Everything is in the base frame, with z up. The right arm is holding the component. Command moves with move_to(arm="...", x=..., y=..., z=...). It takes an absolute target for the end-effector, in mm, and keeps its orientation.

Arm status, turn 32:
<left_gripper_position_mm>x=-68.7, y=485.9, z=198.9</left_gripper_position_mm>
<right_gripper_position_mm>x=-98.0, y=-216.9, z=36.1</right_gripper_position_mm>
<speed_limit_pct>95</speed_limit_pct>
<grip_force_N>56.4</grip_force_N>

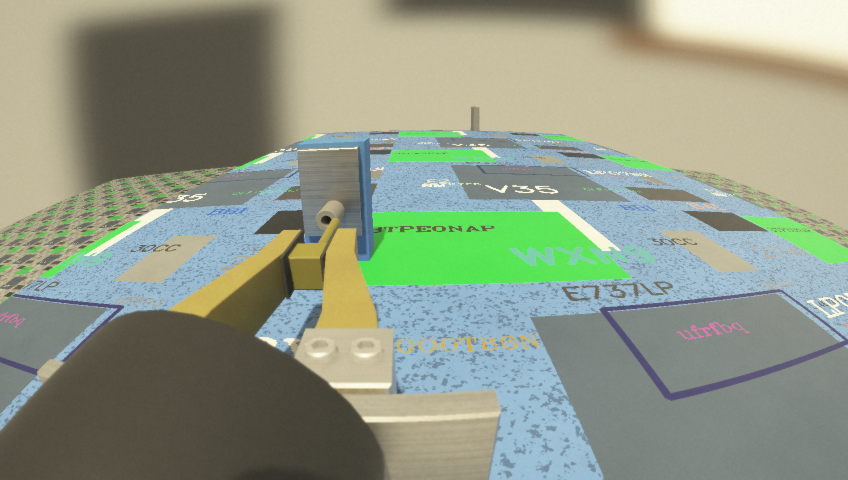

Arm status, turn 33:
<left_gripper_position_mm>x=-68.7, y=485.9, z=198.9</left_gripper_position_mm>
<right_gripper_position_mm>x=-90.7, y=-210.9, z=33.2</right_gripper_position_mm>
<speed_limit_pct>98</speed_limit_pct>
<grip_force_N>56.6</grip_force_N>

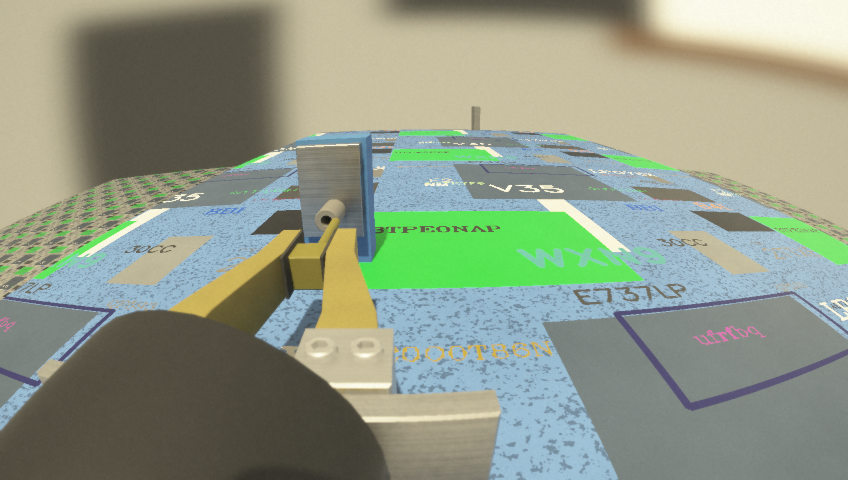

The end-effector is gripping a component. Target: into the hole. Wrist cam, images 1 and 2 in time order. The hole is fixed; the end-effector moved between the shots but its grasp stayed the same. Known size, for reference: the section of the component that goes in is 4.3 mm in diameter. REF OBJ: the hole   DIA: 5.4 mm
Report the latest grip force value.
56.6 N
